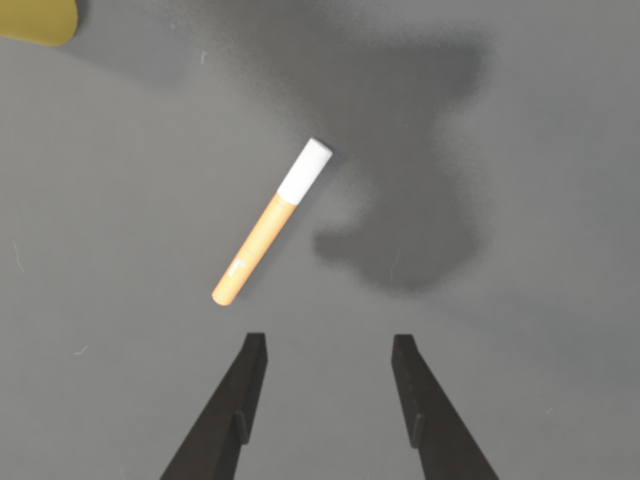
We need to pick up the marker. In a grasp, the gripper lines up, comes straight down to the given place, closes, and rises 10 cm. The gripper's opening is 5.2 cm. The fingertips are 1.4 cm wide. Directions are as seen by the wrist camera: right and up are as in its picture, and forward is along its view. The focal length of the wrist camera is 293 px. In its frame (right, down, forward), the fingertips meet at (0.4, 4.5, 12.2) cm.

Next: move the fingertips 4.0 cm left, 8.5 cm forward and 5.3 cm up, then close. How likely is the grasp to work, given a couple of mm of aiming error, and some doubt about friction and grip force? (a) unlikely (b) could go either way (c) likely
b

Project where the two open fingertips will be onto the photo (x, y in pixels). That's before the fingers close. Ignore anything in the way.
(233, 228) and (306, 228)
